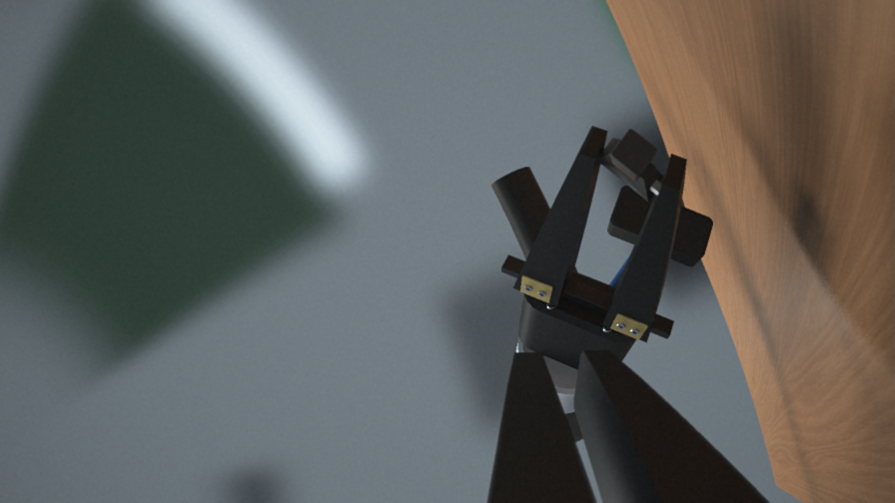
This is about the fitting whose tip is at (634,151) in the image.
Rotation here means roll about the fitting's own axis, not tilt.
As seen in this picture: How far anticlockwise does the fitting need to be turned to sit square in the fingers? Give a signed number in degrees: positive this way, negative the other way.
18.8
